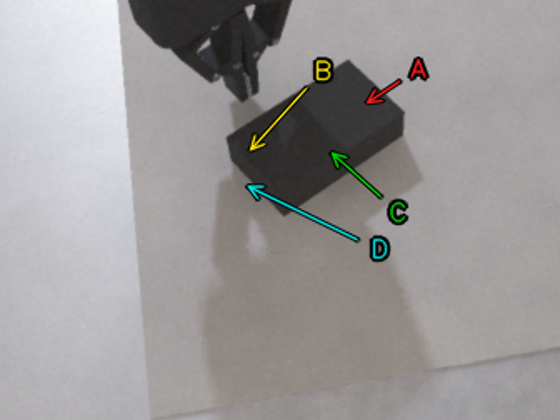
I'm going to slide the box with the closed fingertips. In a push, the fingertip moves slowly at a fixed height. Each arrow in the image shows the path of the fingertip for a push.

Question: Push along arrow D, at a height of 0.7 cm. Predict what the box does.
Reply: It slides, and turns clockwise by about 30° (seen from above).
